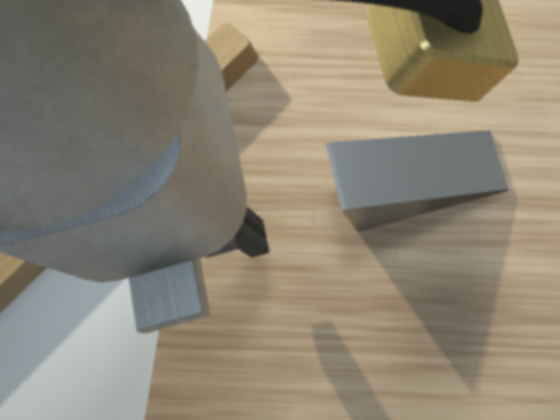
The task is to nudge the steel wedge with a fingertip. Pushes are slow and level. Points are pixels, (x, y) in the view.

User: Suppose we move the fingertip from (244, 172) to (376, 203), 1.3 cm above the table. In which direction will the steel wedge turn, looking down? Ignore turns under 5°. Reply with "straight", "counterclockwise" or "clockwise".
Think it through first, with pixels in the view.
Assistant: In the view, it goes mostly right.
The center of mass is at (400, 178).
The push's line passes below the center of mass.
Pushing right, below the center of mass, turns it counterclockwise.
Answer: counterclockwise
